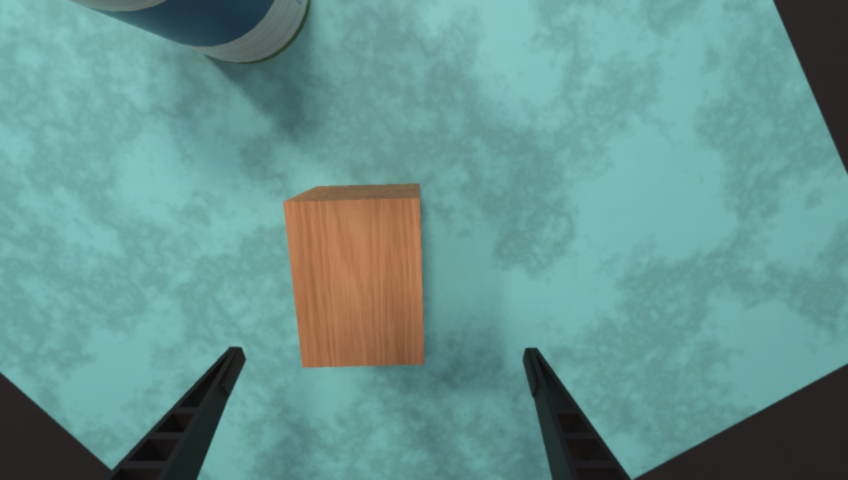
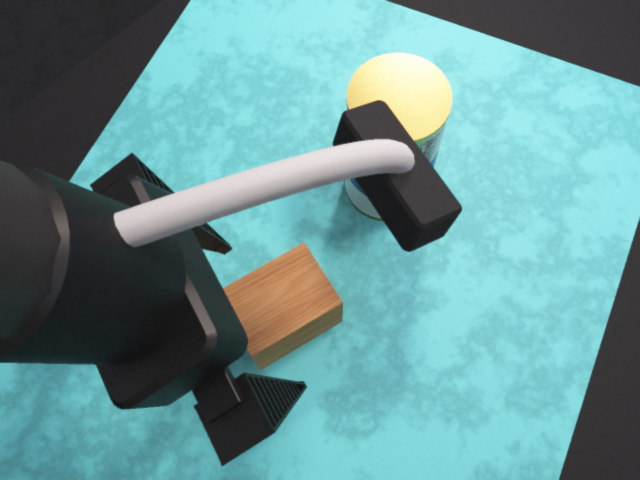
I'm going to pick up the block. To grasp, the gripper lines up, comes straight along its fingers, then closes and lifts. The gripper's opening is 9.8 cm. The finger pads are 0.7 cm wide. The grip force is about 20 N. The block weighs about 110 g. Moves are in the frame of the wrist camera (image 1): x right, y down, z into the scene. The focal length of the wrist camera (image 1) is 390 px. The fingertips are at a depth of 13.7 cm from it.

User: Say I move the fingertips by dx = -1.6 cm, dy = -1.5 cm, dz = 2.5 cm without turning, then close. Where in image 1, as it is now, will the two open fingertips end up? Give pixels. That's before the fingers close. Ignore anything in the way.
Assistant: (232, 299) and (469, 300)

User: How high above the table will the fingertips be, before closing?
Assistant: 4.4 cm

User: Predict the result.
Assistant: It's held firmly, and lifts cleanly.

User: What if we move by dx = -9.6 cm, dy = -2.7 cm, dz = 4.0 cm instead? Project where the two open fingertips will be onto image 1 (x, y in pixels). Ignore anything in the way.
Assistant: (72, 267) and (290, 268)

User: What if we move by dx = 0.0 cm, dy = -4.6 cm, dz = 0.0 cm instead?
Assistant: (244, 220) and (522, 222)

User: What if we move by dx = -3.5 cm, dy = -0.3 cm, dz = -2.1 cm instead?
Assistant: (93, 363) and (423, 363)

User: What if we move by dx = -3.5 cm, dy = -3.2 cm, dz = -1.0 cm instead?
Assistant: (121, 262) and (424, 264)
